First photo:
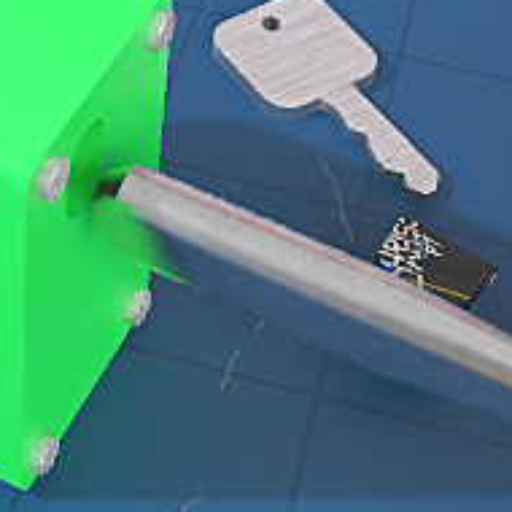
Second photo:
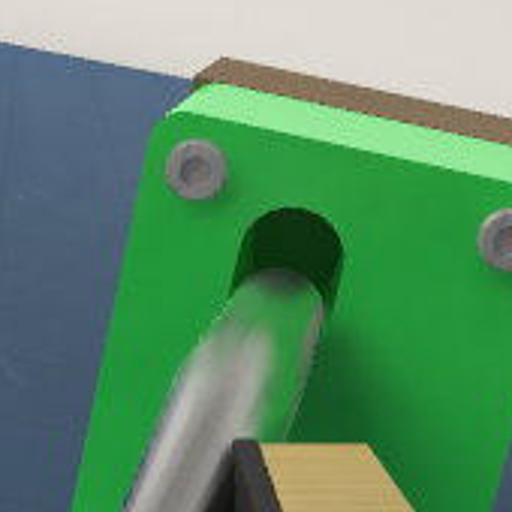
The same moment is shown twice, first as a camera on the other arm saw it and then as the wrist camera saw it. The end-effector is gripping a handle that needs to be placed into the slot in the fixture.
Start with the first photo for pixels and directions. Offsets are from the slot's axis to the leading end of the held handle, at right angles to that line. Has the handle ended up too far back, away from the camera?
Yes
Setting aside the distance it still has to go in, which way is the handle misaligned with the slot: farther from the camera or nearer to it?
Farther
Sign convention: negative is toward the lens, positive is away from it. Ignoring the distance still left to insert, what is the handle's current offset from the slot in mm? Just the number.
3.6
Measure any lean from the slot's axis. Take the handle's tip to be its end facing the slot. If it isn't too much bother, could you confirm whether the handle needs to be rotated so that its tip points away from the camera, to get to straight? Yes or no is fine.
No
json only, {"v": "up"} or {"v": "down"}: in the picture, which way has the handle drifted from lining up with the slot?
{"v": "down"}
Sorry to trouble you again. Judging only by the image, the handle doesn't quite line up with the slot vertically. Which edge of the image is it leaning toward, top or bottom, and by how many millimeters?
Bottom, 2.7 mm
